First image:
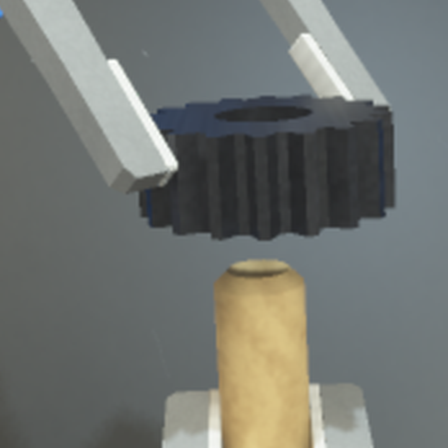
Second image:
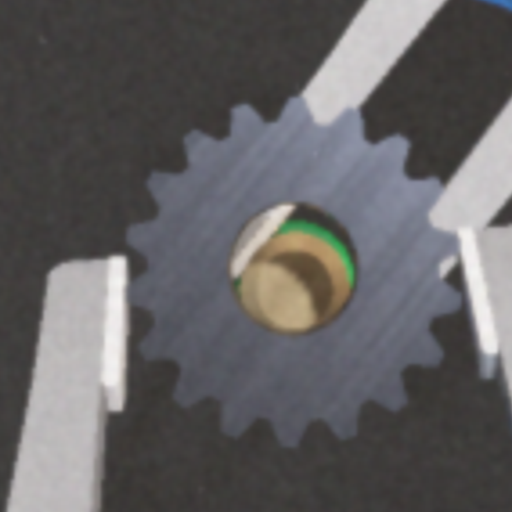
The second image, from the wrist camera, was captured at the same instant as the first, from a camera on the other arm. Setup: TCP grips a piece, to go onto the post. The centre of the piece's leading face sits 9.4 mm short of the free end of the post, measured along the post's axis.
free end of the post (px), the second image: [294, 289]
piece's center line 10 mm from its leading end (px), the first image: [264, 135]

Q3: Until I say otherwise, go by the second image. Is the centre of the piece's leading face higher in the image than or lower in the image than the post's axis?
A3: higher

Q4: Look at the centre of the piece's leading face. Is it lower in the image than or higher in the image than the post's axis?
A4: higher
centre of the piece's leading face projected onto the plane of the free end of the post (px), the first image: [270, 271]
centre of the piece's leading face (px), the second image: [293, 267]
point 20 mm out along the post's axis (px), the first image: [251, 129]
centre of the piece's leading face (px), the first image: [267, 206]
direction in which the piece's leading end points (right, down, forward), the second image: [-0.01, 0.23, 0.97]
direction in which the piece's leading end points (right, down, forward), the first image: [0.05, 0.99, 0.15]
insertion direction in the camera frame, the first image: [0.05, 0.99, 0.15]
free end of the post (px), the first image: [258, 268]

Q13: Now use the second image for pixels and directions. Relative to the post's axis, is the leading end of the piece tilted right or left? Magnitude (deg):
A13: 0.0 degrees
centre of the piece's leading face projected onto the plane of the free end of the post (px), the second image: [293, 266]
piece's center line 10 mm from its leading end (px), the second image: [293, 267]
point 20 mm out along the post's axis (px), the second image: [295, 292]

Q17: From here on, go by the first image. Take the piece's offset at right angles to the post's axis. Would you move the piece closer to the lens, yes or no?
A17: No

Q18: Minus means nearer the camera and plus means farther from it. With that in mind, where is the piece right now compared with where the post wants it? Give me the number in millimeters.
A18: -1.8 mm
